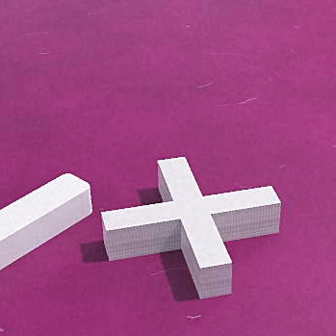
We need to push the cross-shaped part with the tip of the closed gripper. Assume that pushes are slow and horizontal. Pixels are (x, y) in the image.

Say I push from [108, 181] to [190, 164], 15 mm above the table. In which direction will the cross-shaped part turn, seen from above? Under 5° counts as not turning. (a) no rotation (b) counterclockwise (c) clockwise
c
